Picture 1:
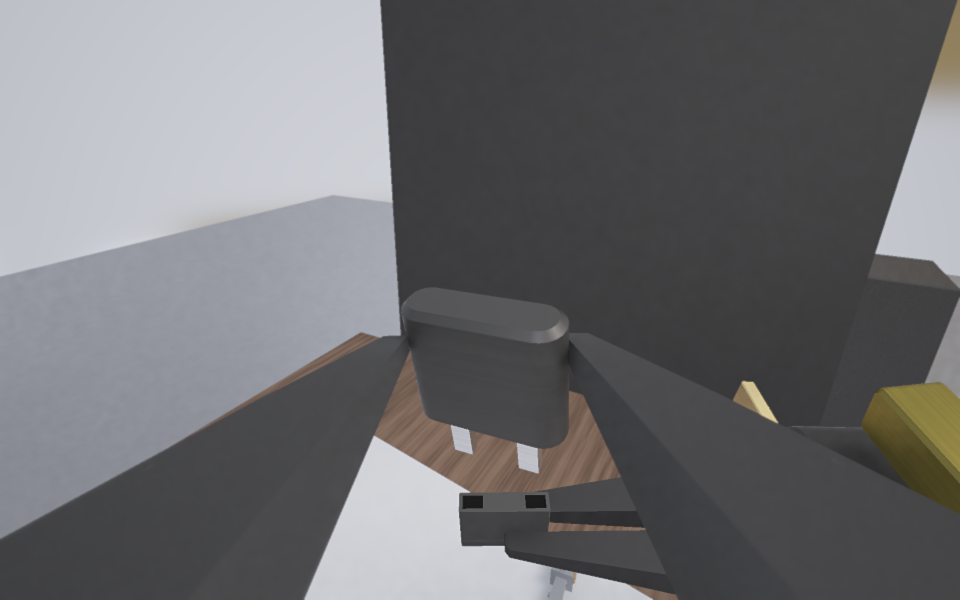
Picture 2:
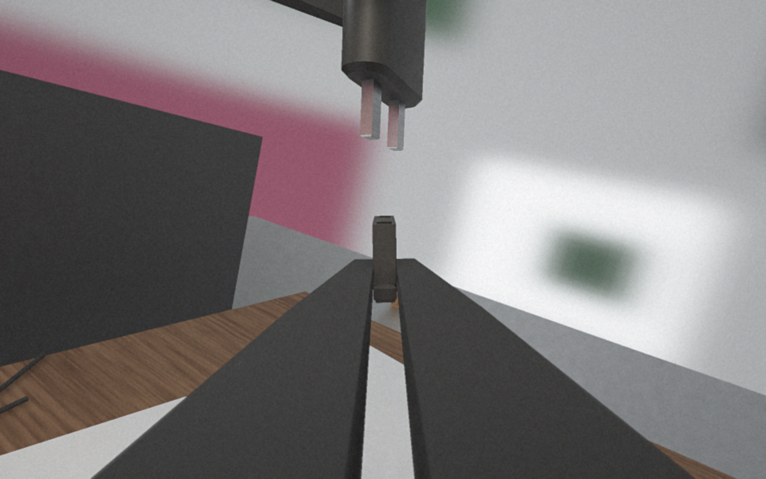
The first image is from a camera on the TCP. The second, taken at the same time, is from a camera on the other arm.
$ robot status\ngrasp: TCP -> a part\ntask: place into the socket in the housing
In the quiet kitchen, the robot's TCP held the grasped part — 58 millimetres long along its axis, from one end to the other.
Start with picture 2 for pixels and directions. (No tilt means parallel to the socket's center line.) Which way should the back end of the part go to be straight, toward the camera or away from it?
Toward the camera, by 4.5°.
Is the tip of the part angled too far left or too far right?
Too far left
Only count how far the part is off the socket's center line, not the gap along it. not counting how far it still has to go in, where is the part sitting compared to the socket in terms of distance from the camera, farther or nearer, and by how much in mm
farther, 2.3 mm
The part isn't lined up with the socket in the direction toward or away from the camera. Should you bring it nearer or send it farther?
Nearer
